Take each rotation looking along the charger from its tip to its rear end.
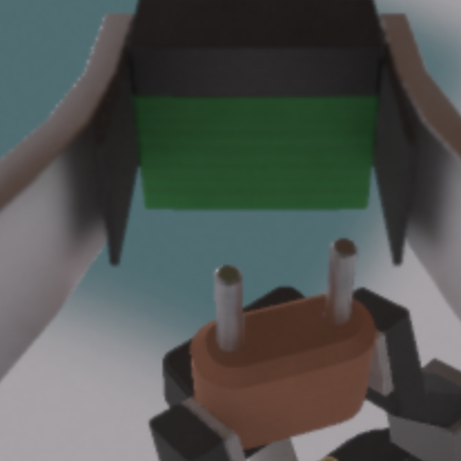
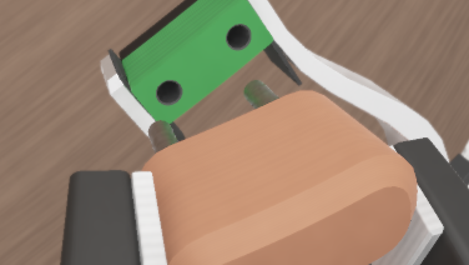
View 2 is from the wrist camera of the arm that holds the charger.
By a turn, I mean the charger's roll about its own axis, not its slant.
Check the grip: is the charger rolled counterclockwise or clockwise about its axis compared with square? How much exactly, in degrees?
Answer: clockwise, 22 degrees
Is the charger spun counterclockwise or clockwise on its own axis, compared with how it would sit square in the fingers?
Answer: clockwise
